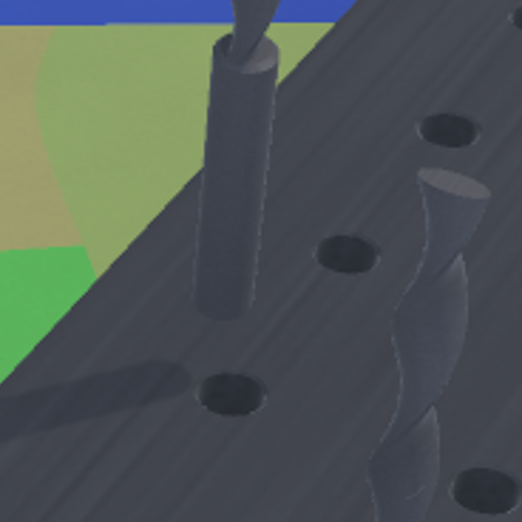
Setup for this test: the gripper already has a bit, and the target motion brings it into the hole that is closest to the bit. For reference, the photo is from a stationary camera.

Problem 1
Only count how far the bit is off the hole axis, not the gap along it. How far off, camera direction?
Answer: 2.8 mm too far from the camera.
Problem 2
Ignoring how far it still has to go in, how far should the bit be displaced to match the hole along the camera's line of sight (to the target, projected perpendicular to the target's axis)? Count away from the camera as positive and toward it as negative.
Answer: -2.8 mm
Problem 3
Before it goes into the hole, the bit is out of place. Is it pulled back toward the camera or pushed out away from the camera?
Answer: Pushed out
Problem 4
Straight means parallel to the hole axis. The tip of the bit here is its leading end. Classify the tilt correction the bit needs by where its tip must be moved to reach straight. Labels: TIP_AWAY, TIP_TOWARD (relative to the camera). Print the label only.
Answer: TIP_TOWARD
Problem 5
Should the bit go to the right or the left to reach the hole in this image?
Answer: The right
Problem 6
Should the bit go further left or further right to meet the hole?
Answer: right
